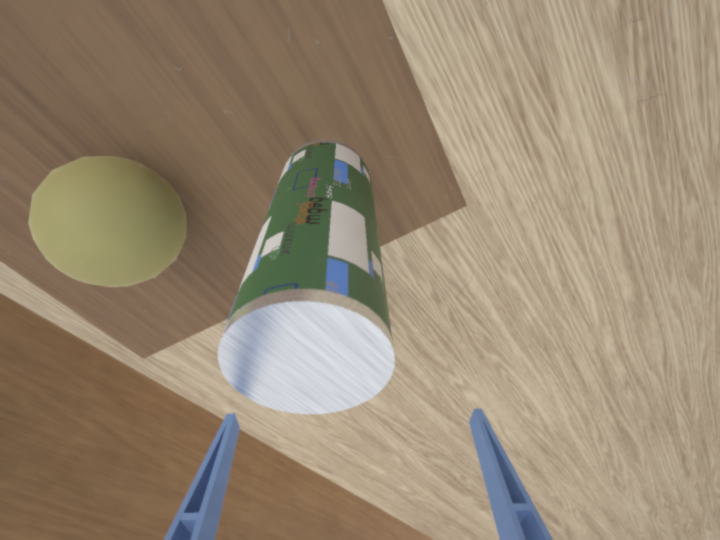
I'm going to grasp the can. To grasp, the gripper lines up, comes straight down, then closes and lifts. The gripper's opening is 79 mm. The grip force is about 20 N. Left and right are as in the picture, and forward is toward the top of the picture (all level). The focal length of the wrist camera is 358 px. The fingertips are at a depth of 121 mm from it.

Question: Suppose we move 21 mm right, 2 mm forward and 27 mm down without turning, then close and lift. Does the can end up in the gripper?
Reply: No.

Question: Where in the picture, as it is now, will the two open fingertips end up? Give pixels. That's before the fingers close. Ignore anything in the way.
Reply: [305, 352] and [504, 349]

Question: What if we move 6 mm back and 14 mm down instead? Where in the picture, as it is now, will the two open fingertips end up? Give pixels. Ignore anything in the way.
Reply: [248, 394] and [457, 390]

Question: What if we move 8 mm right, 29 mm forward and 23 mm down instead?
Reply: [259, 309] and [491, 306]
